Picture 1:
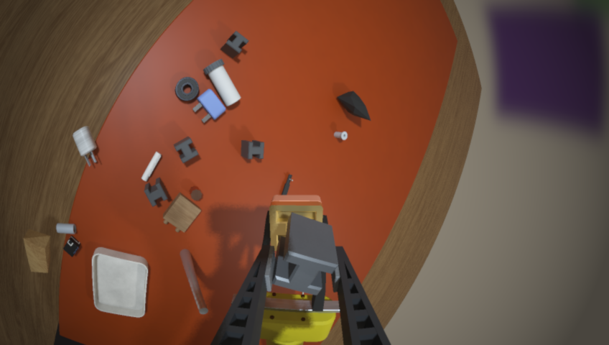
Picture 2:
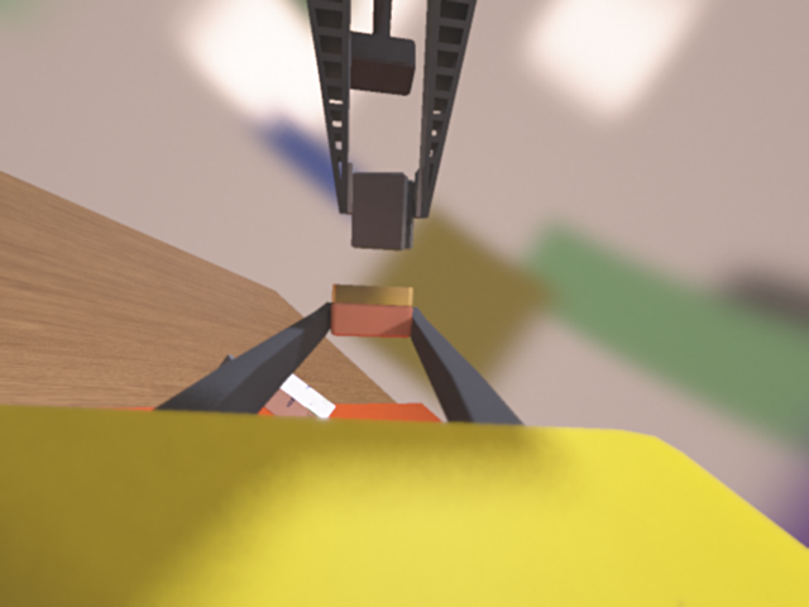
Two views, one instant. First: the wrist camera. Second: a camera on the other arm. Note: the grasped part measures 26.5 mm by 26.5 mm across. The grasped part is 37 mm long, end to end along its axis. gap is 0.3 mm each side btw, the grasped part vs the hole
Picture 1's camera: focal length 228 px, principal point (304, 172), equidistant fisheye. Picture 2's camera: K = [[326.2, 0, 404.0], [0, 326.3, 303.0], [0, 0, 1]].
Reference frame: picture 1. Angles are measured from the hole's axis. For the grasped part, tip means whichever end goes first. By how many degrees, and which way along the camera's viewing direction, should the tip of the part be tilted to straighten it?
8.8° away from the camera
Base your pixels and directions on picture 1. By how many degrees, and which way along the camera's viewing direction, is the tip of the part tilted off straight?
8.8° toward the camera
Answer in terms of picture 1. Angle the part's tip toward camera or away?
away
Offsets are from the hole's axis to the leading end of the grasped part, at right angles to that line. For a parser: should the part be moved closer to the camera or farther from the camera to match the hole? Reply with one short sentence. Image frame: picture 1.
It should be moved farther from the camera.
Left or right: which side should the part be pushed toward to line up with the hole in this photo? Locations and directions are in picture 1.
left
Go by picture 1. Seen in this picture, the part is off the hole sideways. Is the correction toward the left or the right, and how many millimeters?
Toward the left, 5.4 mm
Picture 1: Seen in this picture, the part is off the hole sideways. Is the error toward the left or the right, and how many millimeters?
Toward the right, 5.4 mm
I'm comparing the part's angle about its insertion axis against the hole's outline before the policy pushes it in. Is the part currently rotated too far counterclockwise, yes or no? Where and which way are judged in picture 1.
No.
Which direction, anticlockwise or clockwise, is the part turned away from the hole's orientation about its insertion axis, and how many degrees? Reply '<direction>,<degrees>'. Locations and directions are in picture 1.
clockwise,21.1
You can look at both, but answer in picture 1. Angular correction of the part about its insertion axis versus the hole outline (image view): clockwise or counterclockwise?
counterclockwise
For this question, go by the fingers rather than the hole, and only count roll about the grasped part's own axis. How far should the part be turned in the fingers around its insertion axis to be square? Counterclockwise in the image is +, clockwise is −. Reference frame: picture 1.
21.1°
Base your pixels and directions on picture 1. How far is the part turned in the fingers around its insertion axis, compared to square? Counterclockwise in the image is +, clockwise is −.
-21.1°
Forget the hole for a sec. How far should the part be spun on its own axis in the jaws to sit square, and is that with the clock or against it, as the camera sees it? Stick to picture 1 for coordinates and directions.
21.1 degrees against the clock
